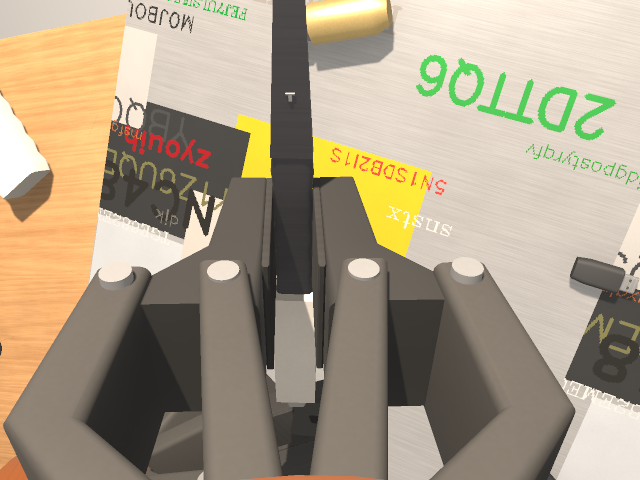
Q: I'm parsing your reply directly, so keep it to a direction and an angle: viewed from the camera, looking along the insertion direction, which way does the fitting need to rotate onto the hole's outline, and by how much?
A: clockwise 6°
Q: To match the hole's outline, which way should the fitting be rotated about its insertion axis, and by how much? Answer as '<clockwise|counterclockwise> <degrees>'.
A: clockwise 6
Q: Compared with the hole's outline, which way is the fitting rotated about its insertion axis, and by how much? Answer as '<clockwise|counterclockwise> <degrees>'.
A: counterclockwise 6
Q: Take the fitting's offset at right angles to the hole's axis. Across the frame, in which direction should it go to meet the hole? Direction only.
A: right
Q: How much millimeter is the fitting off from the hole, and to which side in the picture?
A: 6.0 mm to the left
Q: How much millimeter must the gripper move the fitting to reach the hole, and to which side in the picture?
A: 6.0 mm to the right
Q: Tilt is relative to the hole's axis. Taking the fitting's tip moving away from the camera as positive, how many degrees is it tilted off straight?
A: 3°
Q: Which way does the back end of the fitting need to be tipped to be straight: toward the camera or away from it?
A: The back end needs to be tipped away from the camera.
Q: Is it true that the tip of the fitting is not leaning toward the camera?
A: Yes
